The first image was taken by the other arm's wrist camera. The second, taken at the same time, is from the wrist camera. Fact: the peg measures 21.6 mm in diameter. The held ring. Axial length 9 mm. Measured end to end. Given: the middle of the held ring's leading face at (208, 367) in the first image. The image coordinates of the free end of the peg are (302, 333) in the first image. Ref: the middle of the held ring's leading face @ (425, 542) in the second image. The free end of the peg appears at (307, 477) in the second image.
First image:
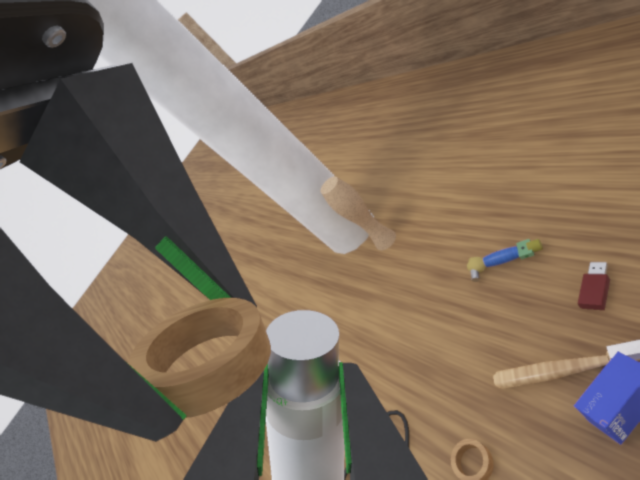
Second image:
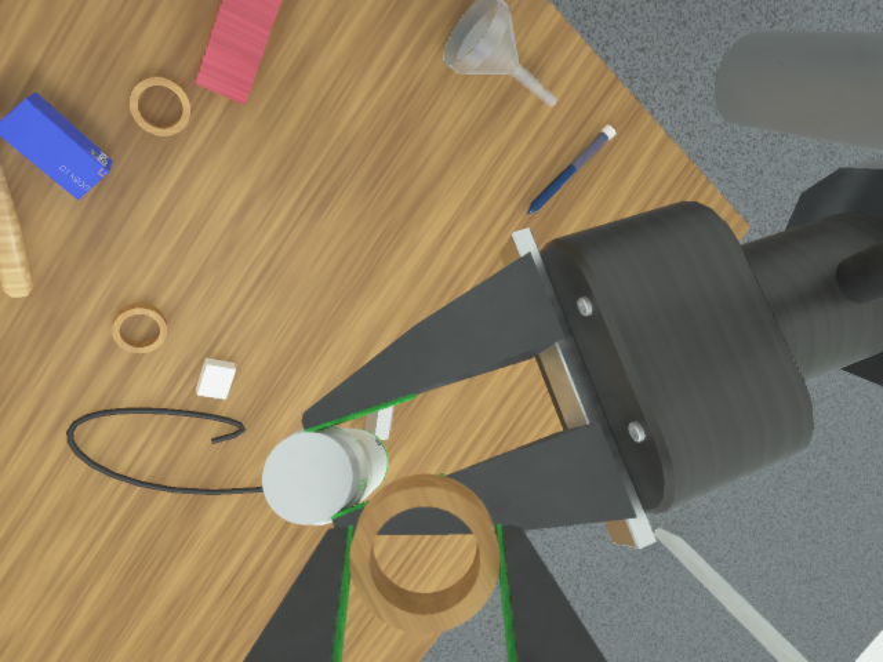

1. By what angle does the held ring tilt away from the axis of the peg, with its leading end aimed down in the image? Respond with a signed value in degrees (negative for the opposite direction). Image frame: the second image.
-14

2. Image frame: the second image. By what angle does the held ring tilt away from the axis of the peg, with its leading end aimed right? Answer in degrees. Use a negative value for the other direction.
0

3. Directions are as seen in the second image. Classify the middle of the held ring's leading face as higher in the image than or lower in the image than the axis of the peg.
lower

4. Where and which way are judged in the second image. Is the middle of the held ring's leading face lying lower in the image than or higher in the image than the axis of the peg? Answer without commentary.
lower

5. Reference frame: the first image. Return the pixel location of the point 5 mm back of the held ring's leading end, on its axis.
(201, 350)

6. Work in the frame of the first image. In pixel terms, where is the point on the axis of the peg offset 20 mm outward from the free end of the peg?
(299, 276)

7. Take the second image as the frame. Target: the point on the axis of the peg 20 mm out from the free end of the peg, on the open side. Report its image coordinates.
(289, 483)

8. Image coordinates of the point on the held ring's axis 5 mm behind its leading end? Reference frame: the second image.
(425, 552)

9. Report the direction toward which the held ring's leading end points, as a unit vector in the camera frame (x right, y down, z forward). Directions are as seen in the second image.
[-0.02, -0.06, 1.00]

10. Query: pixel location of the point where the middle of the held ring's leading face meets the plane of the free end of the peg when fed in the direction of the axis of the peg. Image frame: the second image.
(425, 535)

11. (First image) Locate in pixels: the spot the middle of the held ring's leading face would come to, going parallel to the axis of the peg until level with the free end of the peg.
(214, 396)

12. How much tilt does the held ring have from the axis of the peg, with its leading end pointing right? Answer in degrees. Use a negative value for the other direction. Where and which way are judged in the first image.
13
